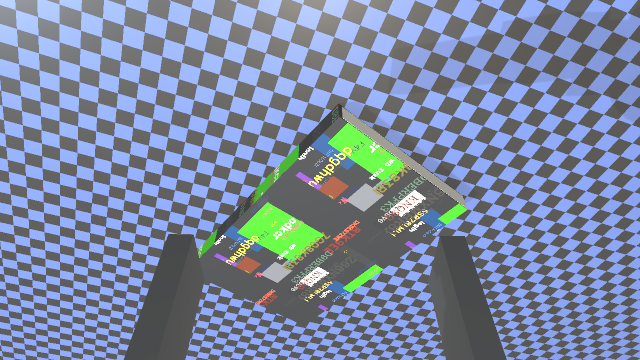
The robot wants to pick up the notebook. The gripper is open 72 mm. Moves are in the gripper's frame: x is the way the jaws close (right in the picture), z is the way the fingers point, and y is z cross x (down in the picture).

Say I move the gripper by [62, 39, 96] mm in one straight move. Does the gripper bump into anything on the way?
Yes
